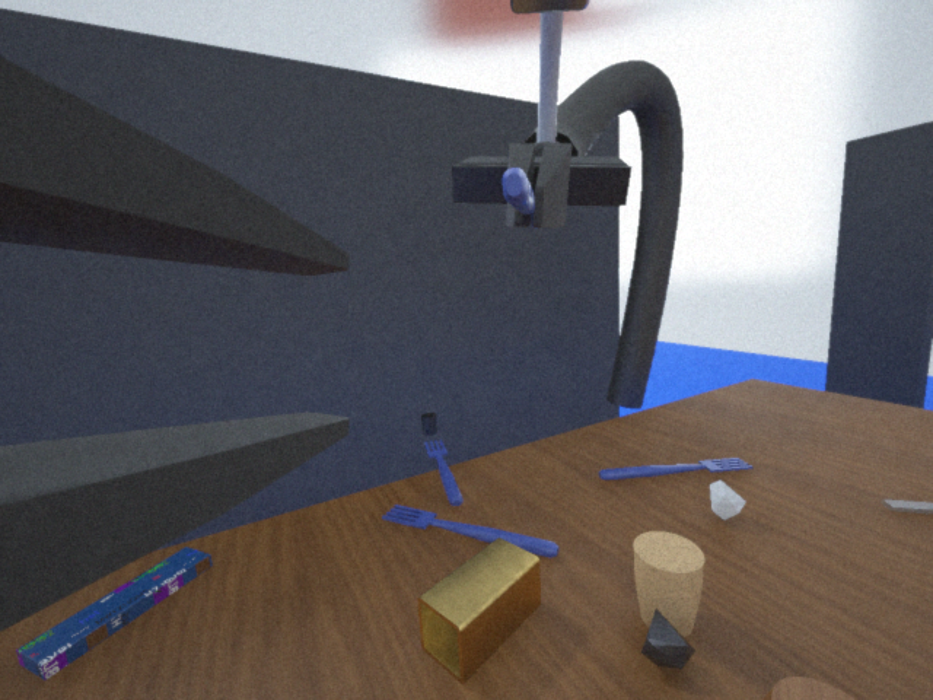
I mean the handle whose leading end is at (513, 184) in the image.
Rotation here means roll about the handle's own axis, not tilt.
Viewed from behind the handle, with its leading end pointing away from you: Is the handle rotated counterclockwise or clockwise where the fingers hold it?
clockwise

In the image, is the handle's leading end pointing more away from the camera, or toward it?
toward
